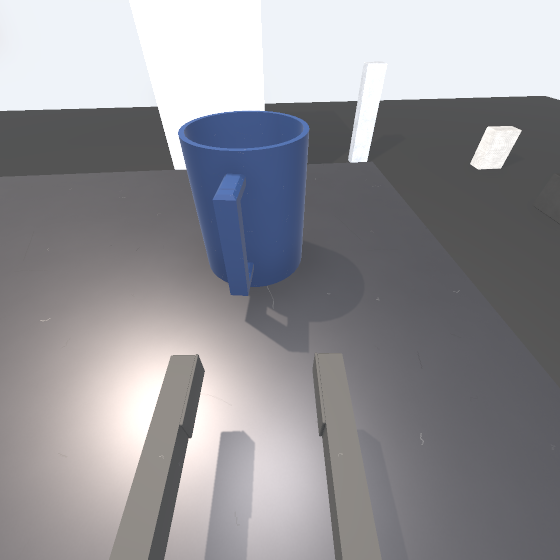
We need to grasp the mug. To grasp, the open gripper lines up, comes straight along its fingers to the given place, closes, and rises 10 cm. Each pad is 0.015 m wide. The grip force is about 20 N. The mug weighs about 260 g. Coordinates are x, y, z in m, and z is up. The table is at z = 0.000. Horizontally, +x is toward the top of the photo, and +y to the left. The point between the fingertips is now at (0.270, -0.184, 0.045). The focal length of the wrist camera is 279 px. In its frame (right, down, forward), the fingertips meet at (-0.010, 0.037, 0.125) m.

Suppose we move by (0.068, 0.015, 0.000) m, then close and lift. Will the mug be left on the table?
No.

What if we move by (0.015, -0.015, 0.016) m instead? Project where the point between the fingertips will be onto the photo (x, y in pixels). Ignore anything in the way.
(290, 313)

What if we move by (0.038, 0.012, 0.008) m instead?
(239, 288)

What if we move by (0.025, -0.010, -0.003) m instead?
(279, 321)

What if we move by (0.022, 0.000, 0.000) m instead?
(260, 321)
